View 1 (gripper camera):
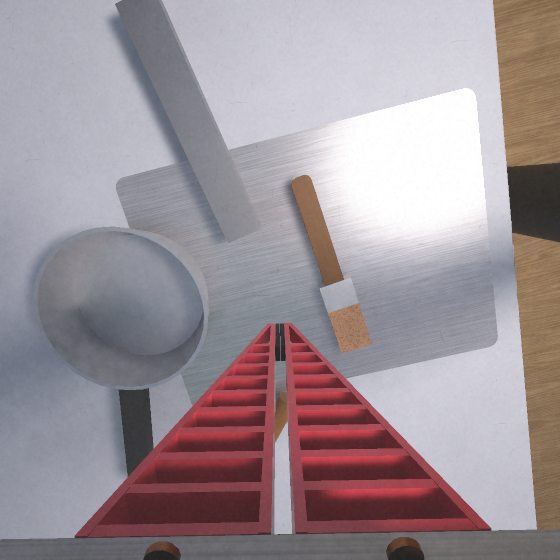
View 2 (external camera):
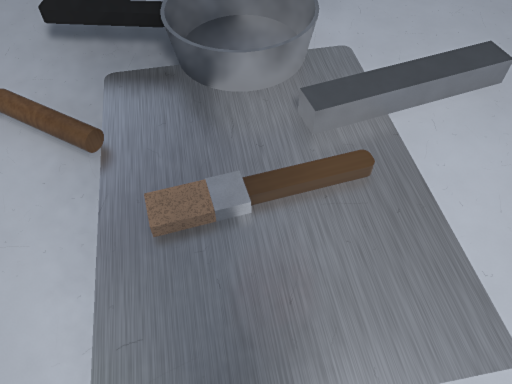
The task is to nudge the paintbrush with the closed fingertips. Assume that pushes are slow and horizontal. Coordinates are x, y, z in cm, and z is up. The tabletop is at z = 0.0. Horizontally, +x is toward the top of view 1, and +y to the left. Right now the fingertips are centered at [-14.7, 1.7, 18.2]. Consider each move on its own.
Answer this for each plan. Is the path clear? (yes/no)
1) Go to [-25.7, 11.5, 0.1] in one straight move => no
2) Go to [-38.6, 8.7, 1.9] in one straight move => yes
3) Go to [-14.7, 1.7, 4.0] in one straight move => yes
